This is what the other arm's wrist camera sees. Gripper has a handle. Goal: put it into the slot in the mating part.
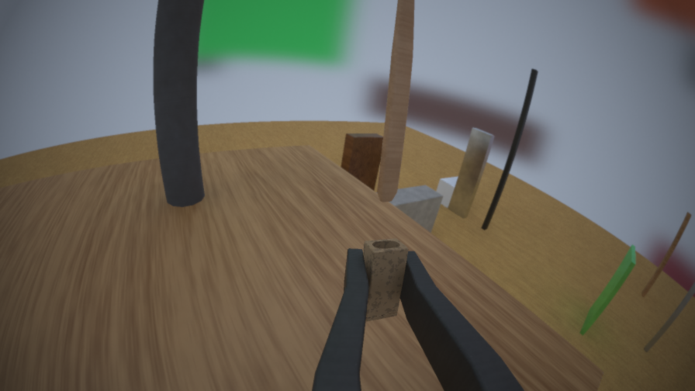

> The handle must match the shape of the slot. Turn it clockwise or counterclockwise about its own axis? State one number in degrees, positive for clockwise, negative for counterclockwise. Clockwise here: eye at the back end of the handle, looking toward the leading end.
8

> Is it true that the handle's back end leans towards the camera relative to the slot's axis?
yes

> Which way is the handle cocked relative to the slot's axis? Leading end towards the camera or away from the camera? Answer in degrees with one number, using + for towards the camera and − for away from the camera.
-5

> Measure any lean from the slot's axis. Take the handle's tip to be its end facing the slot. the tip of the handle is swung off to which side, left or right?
left

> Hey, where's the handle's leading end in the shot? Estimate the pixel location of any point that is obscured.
(385, 200)

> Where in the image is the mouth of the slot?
(386, 244)

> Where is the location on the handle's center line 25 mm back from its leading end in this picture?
(393, 143)

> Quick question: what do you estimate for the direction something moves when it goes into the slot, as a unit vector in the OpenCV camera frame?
[-0.06, 0.96, 0.27]

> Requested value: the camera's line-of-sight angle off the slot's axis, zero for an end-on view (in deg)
67

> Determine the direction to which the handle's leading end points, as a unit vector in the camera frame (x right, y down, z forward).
[-0.08, 0.93, 0.36]

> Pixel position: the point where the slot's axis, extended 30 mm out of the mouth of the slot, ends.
(393, 180)

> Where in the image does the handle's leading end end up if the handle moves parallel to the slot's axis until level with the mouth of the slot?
(381, 244)
